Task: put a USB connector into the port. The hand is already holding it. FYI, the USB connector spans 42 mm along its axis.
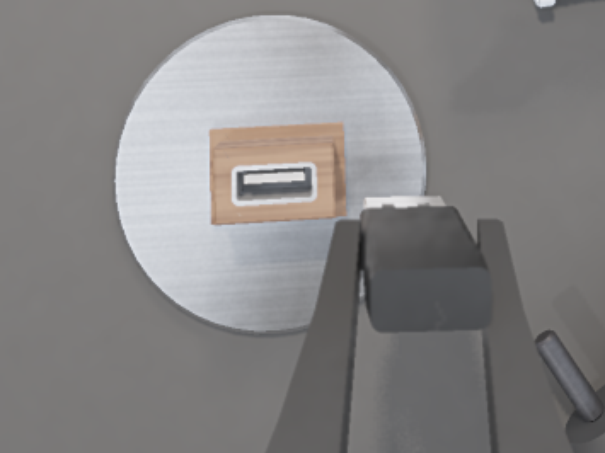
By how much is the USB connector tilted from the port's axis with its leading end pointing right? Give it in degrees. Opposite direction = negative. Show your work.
Leading end at (402,211)
30 mm back along its center line: (421,268)
If it were straight, that would be at (422,253)
The difference has a component of 1.2 px left
At about 8.01 px/mm, that's 1.2 / 8.01 = 0.1 mm
Its back end leans asin(0.1 / 30) = 0° that way
Answer: 0

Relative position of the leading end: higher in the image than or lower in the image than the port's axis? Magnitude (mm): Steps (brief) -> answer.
Leading end at (402,211), port at (274,184)
Gap along the axis ≈ 10.7 mm
Pushed straight in, it lands at (397,200)
Its miss has a component of 17.9 px toward the bottom of the picture
Scale that way ≈ 6.26 px/mm
Offset = 17.9 / 6.26 = 2.9 mm
Answer: 2.9 mm lower

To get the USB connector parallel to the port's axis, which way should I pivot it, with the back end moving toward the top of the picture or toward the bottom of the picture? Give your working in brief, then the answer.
Leading end at (402,211)
30 mm back along its center line: (421,268)
If it were straight, that would be at (422,253)
The difference has a component of 14.6 px toward the bottom of the picture
At about 8.35 px/mm, that's 14.6 / 8.35 = 1.7 mm
Its back end leans asin(1.7 / 30) = 3° that way, so its leading end points toward the top of the picture
Answer: Up

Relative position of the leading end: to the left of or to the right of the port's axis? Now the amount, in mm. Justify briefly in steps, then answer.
Leading end at (402,211), port at (274,184)
Gap along the axis ≈ 10.7 mm
Pushed straight in, it lands at (397,200)
Its miss has a component of 123.6 px right
Scale that way ≈ 6.11 px/mm
Offset = 123.6 / 6.11 = 20.2 mm
Answer: 20.2 mm right

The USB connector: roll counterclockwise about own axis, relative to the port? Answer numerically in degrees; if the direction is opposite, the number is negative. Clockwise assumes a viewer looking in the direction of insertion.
-2

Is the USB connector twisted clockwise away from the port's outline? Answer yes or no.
Yes

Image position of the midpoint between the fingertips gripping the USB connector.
(419,240)

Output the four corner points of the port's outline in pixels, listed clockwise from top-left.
(235,171), (311,166), (312,196), (236,201)

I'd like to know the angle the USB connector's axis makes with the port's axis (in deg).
3
